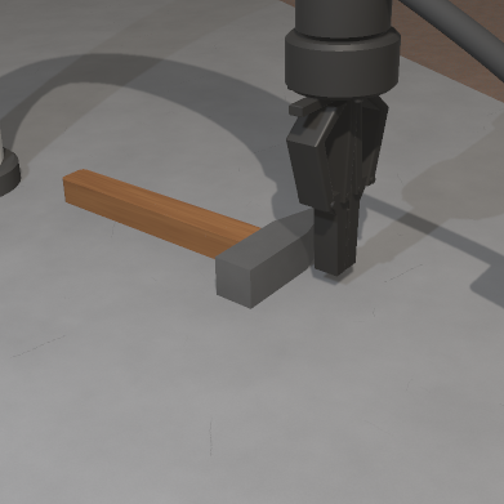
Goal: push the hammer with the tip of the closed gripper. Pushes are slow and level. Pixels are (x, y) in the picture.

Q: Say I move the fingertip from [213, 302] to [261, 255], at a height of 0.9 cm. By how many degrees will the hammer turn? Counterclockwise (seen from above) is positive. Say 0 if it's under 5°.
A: 0
